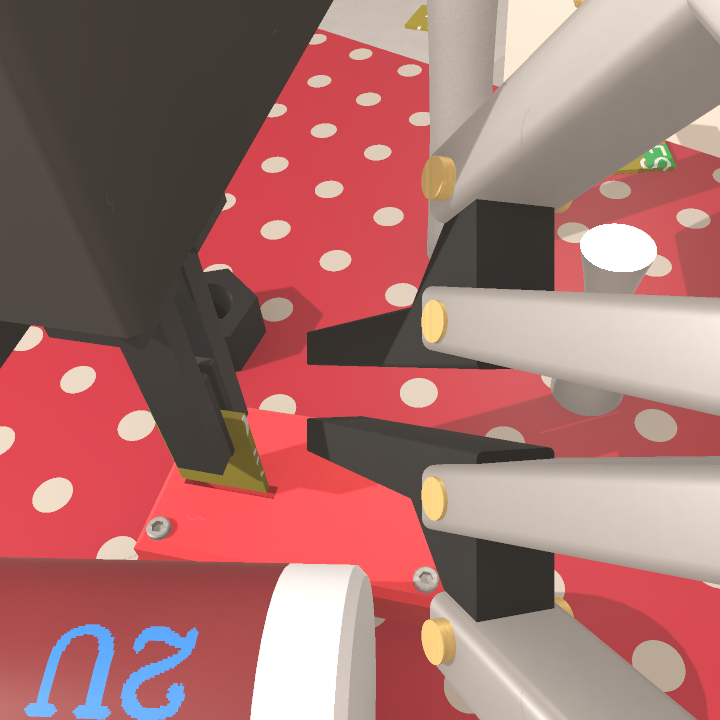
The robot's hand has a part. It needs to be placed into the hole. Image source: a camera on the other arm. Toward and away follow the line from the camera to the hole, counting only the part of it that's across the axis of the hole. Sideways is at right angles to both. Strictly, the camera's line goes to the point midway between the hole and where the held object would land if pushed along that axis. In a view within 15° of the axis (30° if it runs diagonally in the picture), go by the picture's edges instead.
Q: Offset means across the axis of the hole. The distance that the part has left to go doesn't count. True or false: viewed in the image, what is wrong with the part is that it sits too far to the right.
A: False

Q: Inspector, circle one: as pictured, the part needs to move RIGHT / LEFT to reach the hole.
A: Right

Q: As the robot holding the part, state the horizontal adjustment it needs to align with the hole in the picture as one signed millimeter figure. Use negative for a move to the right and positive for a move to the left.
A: -1.0 mm
